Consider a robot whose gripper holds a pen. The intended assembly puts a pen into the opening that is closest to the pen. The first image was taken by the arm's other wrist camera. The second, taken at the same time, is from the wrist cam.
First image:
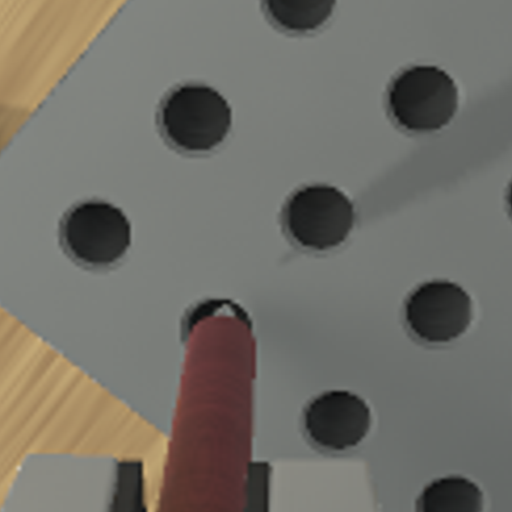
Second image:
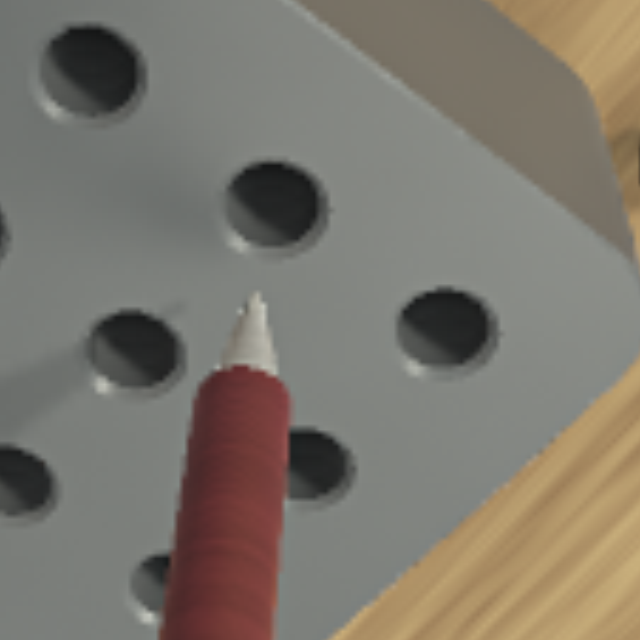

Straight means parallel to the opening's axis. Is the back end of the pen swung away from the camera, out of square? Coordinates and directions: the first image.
No
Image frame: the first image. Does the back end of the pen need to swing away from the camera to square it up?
Yes
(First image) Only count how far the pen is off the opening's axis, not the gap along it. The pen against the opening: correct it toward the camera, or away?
away
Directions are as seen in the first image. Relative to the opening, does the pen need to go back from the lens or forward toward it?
Back from the lens, 6.1 mm.
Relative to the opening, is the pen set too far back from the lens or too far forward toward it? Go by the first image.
Too far forward toward the lens, 6.1 mm.
